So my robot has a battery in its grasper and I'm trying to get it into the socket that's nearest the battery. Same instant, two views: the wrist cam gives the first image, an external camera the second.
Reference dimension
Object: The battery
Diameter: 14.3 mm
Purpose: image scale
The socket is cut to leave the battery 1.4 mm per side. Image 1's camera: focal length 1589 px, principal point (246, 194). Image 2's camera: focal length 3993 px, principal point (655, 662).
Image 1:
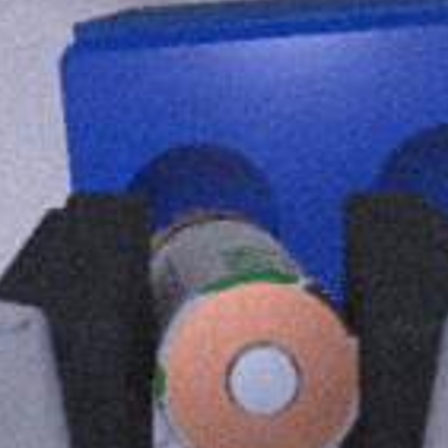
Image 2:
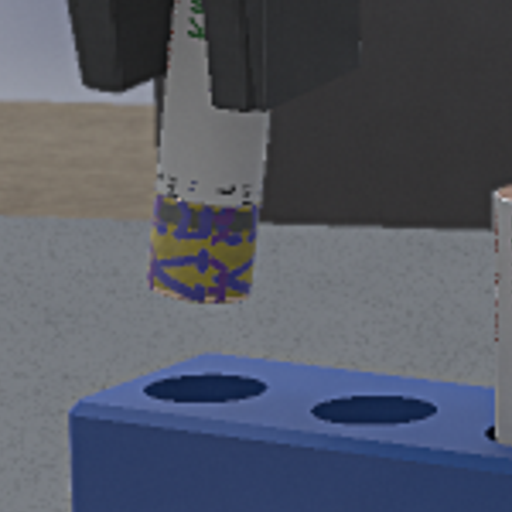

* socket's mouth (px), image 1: (199, 221)
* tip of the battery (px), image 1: (211, 279)
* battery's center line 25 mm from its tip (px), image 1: (231, 319)
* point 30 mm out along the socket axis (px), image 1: (181, 276)
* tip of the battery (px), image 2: (198, 292)
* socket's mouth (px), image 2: (205, 388)
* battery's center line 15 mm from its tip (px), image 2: (209, 184)
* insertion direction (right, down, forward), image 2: [0.00, 0.95, 0.30]
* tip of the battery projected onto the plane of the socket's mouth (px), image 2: (201, 395)
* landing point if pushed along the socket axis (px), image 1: (218, 252)

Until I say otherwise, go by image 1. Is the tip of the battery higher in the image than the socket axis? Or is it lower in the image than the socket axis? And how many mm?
lower, 3.4 mm

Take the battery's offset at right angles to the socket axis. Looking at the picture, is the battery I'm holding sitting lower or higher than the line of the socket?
lower

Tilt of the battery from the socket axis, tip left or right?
left

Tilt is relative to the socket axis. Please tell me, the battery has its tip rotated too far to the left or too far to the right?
Too far to the left.

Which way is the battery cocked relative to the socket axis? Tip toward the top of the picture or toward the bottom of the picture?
down

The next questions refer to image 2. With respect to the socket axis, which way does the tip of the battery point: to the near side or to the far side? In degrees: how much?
far side, 1 degree

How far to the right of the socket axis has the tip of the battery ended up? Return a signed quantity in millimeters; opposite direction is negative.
-0.6
